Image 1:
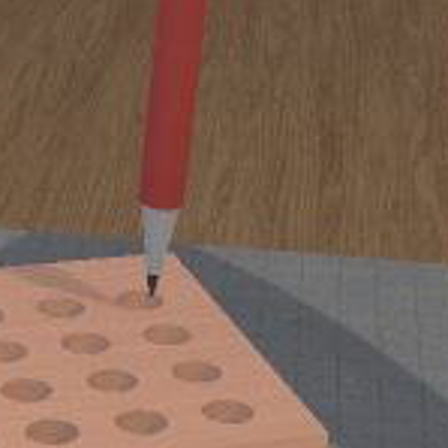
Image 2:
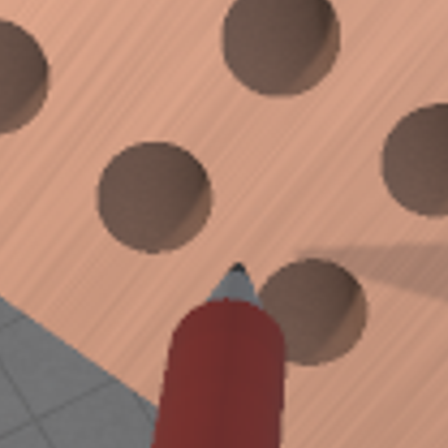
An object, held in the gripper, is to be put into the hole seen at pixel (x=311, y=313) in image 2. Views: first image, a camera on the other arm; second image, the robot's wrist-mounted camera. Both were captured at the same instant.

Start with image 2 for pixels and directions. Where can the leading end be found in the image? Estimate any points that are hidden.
[238, 266]
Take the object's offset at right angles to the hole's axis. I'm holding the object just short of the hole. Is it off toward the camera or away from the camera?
It's off toward the camera.
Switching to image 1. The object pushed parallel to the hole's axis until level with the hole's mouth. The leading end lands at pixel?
[149, 318]
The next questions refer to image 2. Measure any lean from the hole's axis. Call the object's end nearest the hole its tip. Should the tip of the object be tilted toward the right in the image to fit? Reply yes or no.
no
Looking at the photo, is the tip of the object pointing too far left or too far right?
It's pointing too far right.
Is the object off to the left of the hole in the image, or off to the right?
It's off to the left.
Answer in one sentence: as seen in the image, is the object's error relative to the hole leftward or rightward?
Its error is leftward.
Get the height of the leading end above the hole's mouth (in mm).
3.8 mm
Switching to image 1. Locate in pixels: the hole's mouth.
[140, 300]
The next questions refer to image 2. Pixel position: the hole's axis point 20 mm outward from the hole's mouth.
[327, 438]
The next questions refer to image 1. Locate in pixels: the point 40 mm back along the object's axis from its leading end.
[179, 33]
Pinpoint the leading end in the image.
[151, 295]
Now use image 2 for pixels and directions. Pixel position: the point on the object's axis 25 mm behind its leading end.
[220, 417]
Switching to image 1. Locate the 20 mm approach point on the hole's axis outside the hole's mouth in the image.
[146, 176]
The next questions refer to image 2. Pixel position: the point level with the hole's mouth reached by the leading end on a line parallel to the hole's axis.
[237, 246]
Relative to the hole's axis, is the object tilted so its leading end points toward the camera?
No
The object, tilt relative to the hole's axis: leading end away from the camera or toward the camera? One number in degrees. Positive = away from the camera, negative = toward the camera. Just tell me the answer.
+2
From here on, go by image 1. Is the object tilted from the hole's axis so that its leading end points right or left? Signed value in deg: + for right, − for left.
-3
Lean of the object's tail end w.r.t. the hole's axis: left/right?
Right
